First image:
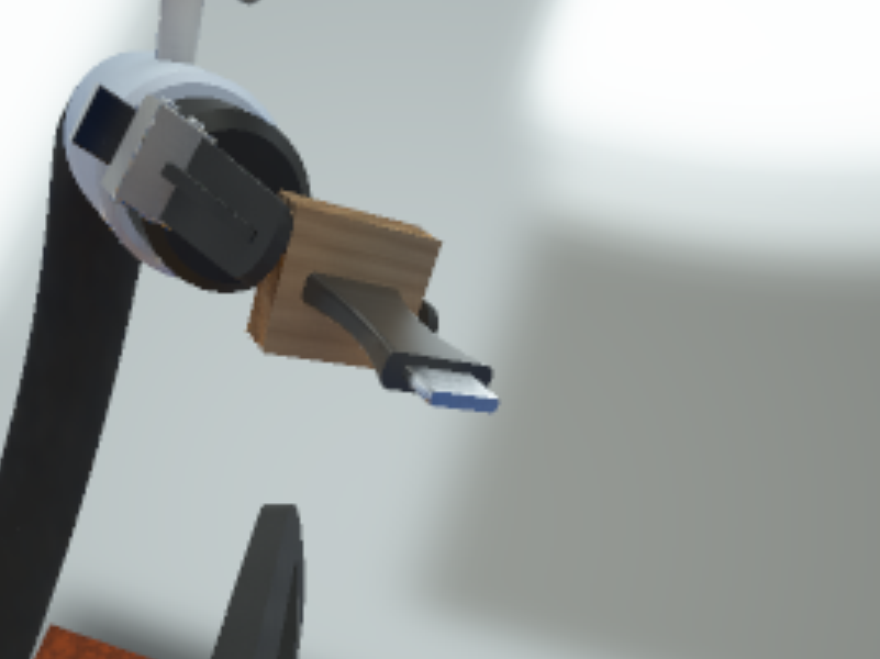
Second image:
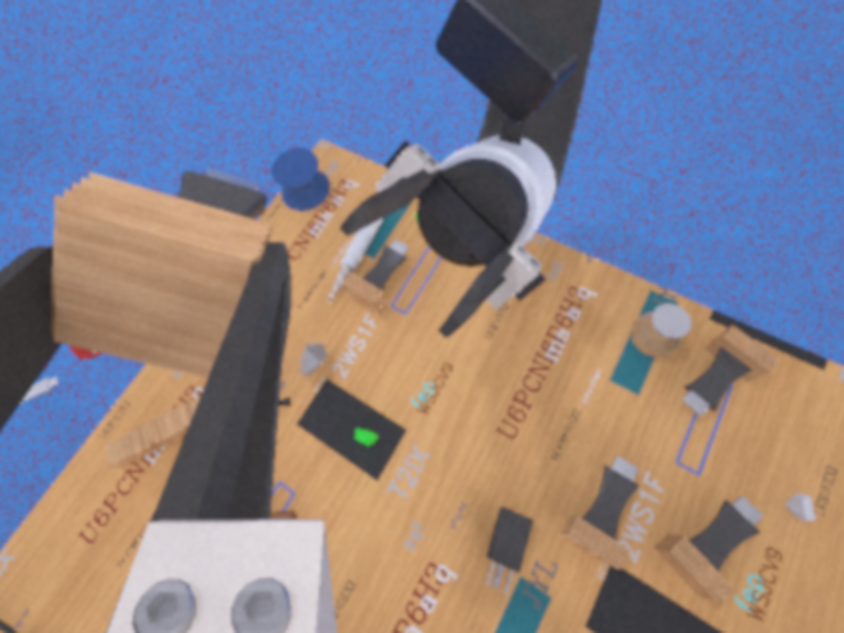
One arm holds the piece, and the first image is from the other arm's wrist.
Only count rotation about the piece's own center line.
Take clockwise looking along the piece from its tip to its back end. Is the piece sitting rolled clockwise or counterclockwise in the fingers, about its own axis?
counterclockwise
